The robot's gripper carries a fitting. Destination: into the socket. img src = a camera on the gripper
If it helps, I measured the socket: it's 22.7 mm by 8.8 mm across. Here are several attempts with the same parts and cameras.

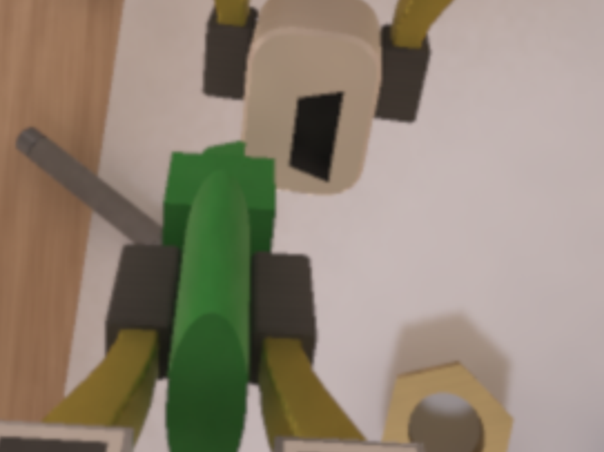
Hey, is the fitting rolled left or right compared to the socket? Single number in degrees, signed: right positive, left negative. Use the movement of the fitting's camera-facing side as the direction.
-1
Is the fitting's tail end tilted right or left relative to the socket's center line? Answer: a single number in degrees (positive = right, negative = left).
6
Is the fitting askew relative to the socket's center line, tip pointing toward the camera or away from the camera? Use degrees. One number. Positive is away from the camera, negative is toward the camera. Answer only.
3
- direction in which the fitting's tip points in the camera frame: [0.01, -0.47, 0.88]

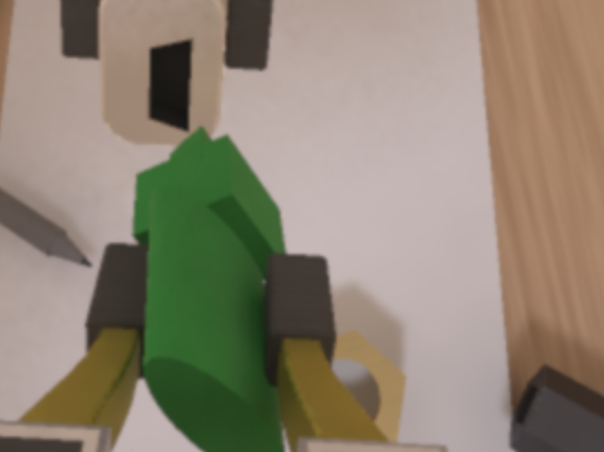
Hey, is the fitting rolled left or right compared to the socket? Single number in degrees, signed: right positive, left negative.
-31
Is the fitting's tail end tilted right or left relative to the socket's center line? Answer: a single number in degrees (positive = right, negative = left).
6
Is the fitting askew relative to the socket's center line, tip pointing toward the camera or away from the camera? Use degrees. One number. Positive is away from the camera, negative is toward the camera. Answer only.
-7
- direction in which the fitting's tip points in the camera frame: [-0.07, -0.58, 0.81]

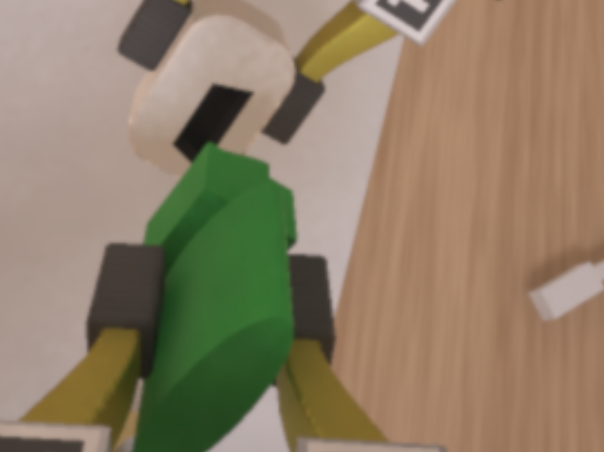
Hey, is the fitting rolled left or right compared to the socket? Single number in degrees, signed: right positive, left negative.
2
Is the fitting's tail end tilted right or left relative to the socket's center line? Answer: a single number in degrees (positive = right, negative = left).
-3
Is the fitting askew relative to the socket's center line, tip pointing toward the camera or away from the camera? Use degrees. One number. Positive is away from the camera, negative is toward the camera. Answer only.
-3
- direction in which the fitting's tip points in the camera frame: [0.00, -0.43, 0.90]
